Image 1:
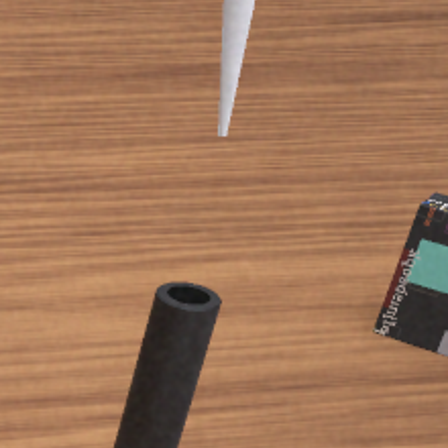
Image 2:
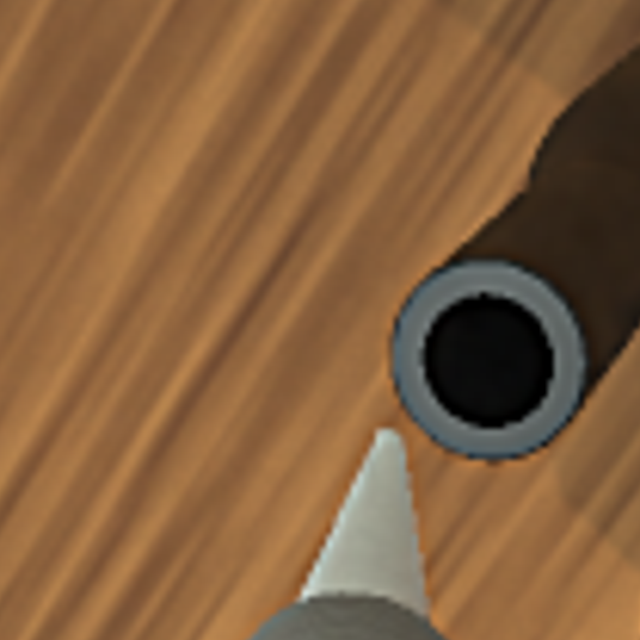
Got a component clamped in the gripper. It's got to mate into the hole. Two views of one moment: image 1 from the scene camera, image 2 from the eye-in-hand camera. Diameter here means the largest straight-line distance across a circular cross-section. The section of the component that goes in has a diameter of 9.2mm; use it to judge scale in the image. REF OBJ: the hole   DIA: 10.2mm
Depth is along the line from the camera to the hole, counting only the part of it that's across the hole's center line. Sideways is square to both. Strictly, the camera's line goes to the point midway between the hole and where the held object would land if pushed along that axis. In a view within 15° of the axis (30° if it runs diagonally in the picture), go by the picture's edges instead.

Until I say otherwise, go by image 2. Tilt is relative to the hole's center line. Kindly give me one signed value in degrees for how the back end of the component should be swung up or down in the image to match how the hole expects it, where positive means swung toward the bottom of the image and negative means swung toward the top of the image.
-3°
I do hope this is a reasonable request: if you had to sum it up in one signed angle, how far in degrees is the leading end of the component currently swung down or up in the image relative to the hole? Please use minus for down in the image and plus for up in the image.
+3°
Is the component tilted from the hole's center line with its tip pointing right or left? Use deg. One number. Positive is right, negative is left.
-10
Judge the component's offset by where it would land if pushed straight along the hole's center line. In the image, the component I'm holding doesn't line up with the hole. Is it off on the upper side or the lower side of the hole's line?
upper
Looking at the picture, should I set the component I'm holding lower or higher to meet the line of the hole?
lower
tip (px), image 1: (222, 135)
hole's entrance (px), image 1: (188, 295)
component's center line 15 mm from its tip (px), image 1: (230, 67)
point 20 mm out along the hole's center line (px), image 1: (210, 219)
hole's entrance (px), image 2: (488, 361)
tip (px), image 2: (389, 444)
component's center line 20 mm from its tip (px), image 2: (374, 540)
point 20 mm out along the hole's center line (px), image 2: (434, 421)
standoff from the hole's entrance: 41.0 mm
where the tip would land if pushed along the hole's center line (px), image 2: (506, 318)
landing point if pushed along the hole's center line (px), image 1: (176, 297)
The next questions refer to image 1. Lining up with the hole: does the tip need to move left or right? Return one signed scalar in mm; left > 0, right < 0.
-2.6
